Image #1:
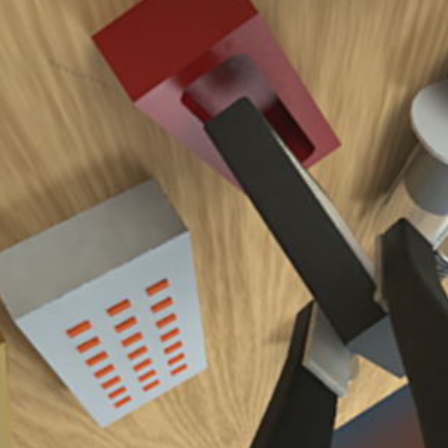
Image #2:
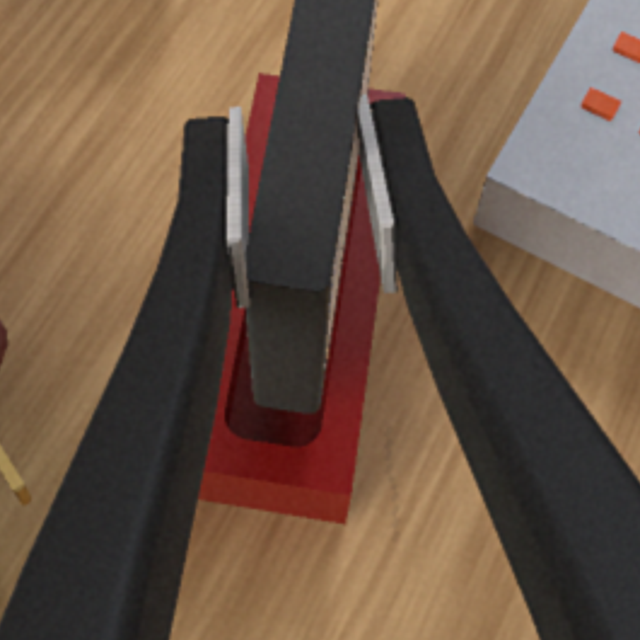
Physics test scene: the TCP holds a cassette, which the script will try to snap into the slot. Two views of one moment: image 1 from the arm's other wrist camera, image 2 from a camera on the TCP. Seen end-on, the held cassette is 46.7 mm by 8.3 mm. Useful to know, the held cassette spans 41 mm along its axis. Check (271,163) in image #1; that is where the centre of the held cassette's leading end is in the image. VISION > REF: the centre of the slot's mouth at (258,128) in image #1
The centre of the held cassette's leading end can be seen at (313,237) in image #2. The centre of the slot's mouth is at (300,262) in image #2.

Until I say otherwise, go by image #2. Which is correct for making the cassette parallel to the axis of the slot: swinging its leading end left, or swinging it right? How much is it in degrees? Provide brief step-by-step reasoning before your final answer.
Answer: Leading end at (313,237)
30 mm back along its center line: (318,125)
If it were straight, that would be at (322,107)
The difference has a component of 2.7 px left
At about 9.1 px/mm, that's 2.7 / 9.1 = 0.3 mm
Its rear end leans asin(0.3 / 30) = 1° that way, so its leading end points right
So: Left, 1 deg
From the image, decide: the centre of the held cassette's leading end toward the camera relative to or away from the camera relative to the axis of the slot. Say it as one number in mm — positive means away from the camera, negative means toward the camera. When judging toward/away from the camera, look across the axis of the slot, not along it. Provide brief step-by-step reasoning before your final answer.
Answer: Image #2: leading end at (313,237), slot at (300,262)
Image #1: leading end at (271,163), slot at (258,128)
Let g be the gap along the axis, d the offset away from image #2's camera, and s the offset to the right in image #2
s ≈ 1.6 mm
In image #2 it looks 3.4 mm out along the axis: 0.46 g + 0.89 d - 0.01 s = 3.4
In image #1 it looks 6.4 mm out along the axis: 0.91 g + 0.42 d + 0.07 s = 6.4
Solving: g = 6.7 mm, d = 0.4 mm
So: 0.4
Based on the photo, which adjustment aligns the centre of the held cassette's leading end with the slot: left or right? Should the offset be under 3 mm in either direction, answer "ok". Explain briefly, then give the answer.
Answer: Leading end at (313,237), slot at (300,262)
Gap along the axis ≈ 6.7 mm
Pushed straight in, it lands at (312,260)
Its miss has a component of 11.9 px right
Scale that way ≈ 7.37 px/mm
Offset = 11.9 / 7.37 = 1.6 mm
So: ok
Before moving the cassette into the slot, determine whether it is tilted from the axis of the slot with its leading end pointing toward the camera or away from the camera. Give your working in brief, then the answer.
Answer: If it were straight, the cassette would be seen about 28° from end-on
It's seen about 24° from end-on
Its rear end leans 28 - 24 = 4° toward the camera, so its leading end points away from the camera
So: Away
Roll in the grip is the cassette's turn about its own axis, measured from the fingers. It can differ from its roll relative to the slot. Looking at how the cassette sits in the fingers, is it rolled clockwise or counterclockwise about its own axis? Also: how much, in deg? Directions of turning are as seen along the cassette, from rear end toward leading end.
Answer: Clockwise, 14 deg
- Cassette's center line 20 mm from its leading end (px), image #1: (331,252)
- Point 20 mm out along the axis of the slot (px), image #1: (318,217)
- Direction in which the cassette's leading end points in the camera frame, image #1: [-0.54, -0.79, 0.28]
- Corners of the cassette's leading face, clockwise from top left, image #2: (309,81), (368,89), (318,415), (251,404)
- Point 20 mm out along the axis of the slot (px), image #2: (303,187)
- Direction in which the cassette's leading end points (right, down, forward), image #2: [0.01, 0.47, 0.88]
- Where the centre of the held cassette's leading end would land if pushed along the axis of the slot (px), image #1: (252,134)
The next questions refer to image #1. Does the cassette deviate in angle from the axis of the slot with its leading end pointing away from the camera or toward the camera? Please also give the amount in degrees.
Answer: Away, 4 deg
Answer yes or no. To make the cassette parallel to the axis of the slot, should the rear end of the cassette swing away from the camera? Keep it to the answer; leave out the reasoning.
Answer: Yes
